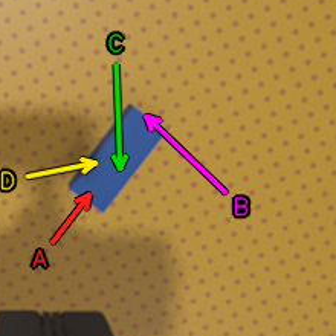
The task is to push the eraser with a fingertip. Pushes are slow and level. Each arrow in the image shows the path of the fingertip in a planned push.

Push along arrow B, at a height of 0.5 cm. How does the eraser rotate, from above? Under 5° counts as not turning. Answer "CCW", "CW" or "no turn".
CCW
